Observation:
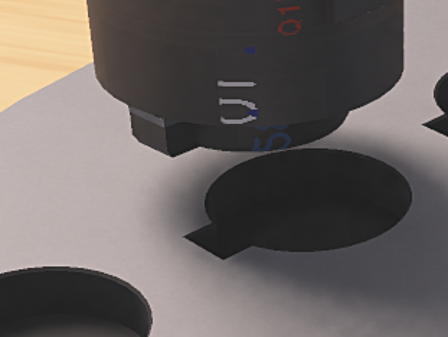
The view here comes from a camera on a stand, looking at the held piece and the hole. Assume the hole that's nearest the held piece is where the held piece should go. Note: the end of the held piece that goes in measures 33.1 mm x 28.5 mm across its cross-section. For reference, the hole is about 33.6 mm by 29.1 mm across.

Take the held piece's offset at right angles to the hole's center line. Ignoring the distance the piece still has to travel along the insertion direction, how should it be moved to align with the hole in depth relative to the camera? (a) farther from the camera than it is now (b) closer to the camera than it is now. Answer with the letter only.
b

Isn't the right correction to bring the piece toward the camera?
Yes

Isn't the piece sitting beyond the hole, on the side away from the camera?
Yes

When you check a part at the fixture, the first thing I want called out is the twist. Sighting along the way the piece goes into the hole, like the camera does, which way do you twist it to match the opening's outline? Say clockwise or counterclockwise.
clockwise

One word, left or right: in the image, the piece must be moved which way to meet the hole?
right

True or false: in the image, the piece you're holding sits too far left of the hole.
True

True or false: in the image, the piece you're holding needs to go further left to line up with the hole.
False

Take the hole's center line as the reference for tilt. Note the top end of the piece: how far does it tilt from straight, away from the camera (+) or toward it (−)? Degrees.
3°
